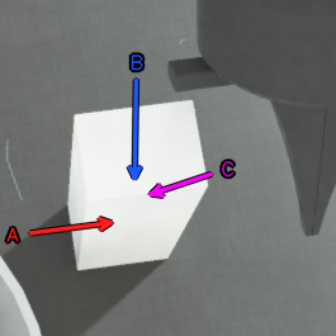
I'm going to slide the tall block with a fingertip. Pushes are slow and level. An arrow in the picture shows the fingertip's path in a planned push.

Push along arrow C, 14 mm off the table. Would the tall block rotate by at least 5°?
Yes
